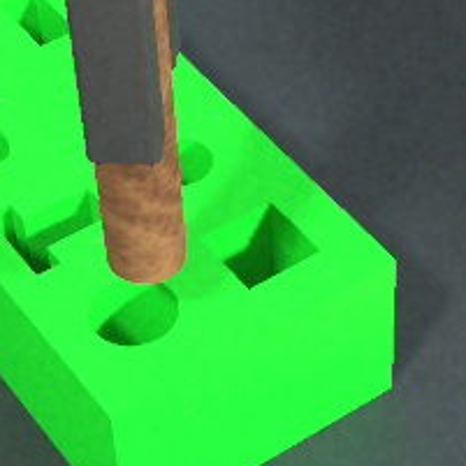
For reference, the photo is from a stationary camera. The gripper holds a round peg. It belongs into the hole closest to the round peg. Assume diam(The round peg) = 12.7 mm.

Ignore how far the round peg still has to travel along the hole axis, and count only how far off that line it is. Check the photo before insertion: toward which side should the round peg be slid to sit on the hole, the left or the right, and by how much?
The left, 3.2 mm
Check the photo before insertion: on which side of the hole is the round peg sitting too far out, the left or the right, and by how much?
The right, 3.2 mm
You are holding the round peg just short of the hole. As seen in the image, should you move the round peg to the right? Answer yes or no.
No
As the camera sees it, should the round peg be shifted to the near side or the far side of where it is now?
the far side
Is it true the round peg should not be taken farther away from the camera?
No
